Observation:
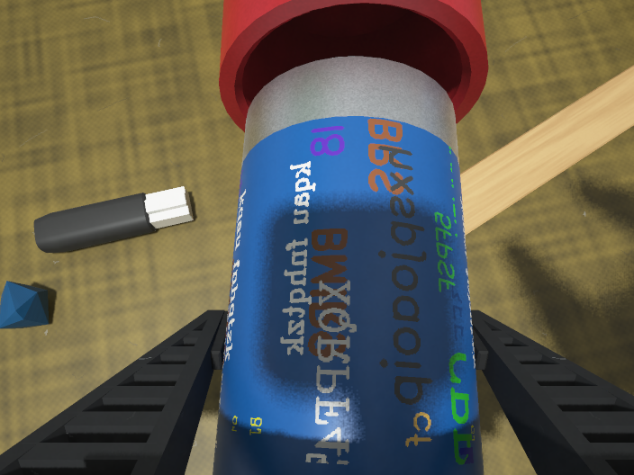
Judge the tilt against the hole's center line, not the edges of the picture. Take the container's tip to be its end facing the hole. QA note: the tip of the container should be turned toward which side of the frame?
Left
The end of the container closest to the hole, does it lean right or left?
It leans right.
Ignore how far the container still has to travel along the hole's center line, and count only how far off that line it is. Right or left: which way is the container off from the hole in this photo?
It's off to the left.
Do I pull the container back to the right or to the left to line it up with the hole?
right
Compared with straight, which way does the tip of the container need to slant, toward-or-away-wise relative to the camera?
Toward the camera
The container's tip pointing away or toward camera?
away
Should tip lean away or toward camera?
toward
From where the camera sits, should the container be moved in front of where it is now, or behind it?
in front
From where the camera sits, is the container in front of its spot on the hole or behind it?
behind
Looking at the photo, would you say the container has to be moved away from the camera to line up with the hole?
No
